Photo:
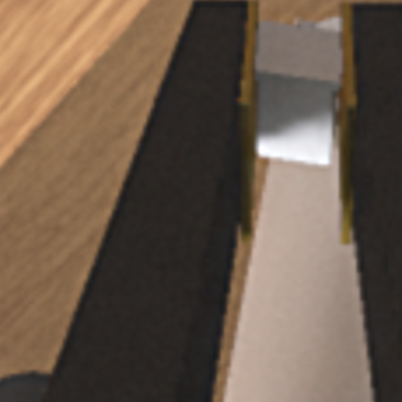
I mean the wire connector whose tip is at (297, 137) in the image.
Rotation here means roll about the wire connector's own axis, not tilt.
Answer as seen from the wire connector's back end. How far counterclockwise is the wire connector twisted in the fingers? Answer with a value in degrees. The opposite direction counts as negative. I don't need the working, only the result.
-8
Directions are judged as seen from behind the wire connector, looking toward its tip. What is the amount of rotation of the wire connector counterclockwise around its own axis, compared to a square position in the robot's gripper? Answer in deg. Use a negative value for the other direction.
-8
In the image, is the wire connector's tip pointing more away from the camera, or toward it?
Away
